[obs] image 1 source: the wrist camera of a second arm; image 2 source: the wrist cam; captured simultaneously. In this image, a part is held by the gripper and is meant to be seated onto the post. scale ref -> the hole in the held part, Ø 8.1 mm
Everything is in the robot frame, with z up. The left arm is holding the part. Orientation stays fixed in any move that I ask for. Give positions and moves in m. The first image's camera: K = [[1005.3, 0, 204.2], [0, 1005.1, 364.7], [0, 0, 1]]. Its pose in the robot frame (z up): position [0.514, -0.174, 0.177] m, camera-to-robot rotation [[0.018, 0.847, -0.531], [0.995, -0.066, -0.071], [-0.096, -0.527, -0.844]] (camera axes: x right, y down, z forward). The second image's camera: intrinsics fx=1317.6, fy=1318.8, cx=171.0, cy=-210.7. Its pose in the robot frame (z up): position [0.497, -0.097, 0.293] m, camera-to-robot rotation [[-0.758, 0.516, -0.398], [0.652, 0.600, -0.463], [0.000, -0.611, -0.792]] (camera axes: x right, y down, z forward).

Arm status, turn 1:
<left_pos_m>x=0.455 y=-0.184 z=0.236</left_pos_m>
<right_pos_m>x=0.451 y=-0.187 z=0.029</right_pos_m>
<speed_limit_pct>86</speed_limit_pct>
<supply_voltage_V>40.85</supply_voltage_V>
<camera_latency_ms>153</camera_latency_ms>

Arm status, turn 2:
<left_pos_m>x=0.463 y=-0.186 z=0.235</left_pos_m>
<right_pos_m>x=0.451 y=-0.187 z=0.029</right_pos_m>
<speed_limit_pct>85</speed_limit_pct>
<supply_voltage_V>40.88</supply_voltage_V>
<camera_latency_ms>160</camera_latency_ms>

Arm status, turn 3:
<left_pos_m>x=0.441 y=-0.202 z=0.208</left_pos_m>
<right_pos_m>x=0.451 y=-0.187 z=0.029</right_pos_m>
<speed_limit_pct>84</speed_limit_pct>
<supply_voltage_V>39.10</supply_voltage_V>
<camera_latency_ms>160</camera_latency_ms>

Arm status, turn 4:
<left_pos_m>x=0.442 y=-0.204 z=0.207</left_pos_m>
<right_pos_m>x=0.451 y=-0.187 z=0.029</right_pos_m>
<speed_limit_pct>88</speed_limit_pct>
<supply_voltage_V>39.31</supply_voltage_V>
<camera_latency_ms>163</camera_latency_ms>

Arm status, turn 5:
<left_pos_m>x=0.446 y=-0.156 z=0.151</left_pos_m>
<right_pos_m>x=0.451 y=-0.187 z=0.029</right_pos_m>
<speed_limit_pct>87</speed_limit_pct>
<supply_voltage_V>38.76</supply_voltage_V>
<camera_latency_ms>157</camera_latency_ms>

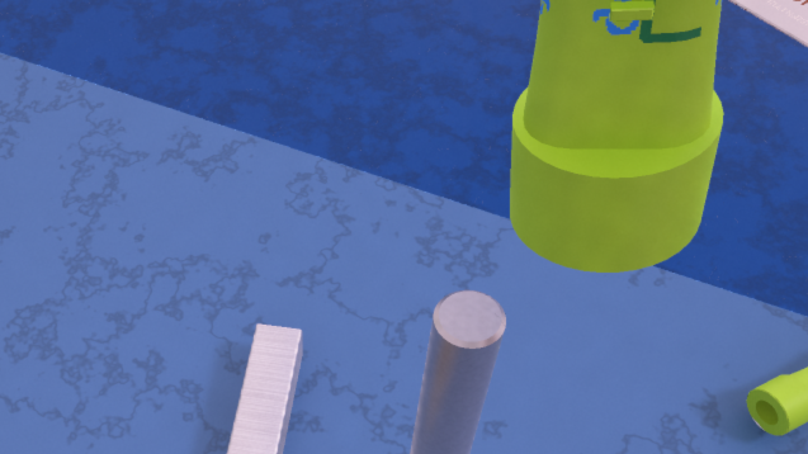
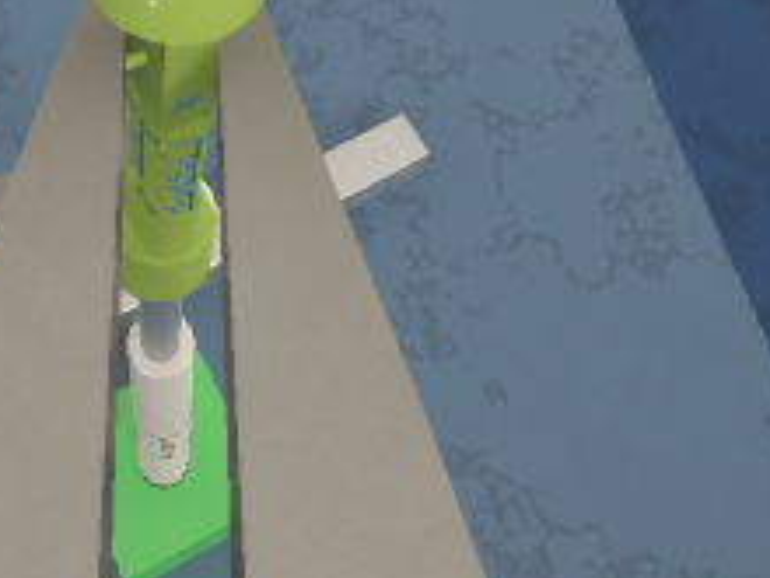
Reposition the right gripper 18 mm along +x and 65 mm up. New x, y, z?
x=0.469 y=-0.187 z=0.094

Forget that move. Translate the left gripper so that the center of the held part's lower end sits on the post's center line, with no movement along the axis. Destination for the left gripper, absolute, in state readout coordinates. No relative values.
x=0.440 y=-0.163 z=0.151
